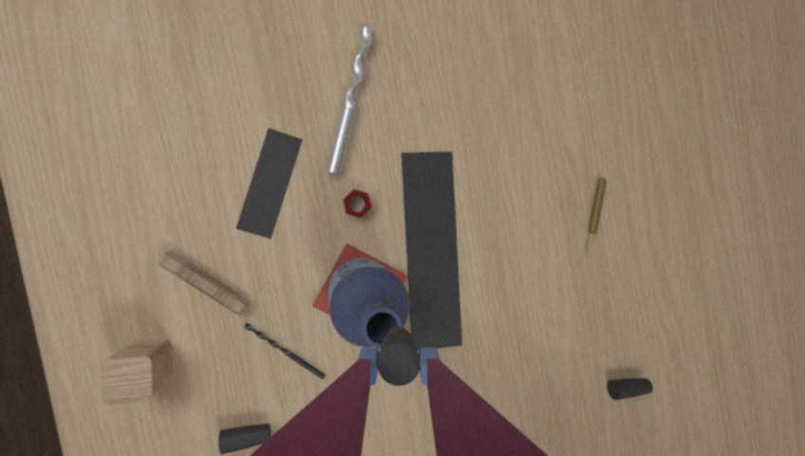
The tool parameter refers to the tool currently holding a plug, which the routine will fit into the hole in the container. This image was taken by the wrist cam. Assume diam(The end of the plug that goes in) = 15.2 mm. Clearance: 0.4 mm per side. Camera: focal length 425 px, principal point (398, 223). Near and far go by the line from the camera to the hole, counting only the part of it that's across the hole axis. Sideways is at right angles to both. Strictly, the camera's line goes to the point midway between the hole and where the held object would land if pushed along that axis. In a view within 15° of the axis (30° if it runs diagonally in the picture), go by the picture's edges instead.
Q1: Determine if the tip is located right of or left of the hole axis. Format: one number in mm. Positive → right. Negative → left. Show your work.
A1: Tip at (398, 340), hole at (382, 328)
Gap along the axis ≈ 20.3 mm
Pushed straight in, it lands at (391, 328)
Its miss has a component of 7.7 px right
Scale that way ≈ 2.03 px/mm
Offset = 7.7 / 2.03 = 3.8 mm
=> 3.8
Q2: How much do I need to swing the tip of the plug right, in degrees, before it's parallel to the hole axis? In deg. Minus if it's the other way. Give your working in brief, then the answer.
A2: Tip at (398, 340)
30 mm back along its center line: (398, 361)
If it were straight, that would be at (412, 362)
The difference has a component of 11.9 px left
At about 2.65 px/mm, that's 11.9 / 2.65 = 4.5 mm
Its tail end leans asin(4.5 / 30) = 9° that way, so its tip points right
=> -9
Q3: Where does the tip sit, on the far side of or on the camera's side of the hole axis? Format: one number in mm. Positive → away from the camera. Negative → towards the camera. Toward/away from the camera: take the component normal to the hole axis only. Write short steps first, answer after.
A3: Tip at (398, 340), hole at (382, 328)
Gap along the axis ≈ 20.3 mm
Pushed straight in, it lands at (391, 328)
Its miss has a component of 5.5 px away from the camera
Scale that way ≈ 1.96 px/mm
Offset = 5.5 / 1.96 = 2.8 mm
=> 2.8
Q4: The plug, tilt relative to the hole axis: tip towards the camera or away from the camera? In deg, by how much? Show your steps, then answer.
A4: Tip at (398, 340)
30 mm back along its center line: (398, 361)
If it were straight, that would be at (412, 362)
The difference has a component of 7.7 px towards the camera
At about 2.52 px/mm, that's 7.7 / 2.52 = 3.1 mm
Its tail end leans asin(3.1 / 30) = 6° that way, so its tip points away from the camera
=> 6 degrees away
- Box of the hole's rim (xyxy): [366, 312, 397, 344]
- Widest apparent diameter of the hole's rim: 33 px
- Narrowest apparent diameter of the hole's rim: 31 px
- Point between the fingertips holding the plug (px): (398, 355)
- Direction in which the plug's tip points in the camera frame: [0.00, 0.00, 1.00]
